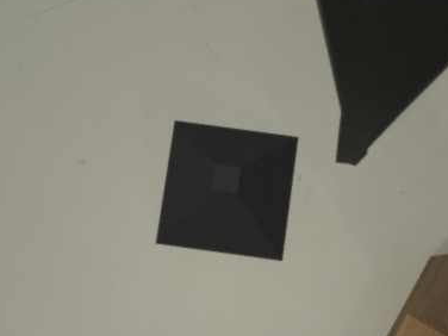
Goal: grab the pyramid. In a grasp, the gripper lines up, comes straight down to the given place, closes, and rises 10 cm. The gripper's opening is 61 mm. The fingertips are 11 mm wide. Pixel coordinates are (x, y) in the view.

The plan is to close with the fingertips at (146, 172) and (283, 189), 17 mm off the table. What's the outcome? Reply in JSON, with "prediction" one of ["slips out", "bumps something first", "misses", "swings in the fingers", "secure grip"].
{"prediction": "slips out"}
